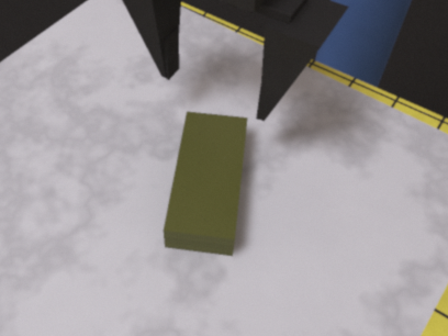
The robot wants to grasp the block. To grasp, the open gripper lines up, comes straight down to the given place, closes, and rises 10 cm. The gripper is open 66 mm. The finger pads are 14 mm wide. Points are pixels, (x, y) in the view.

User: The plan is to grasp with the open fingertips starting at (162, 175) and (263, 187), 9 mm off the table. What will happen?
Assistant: It's held firmly, and lifts cleanly.
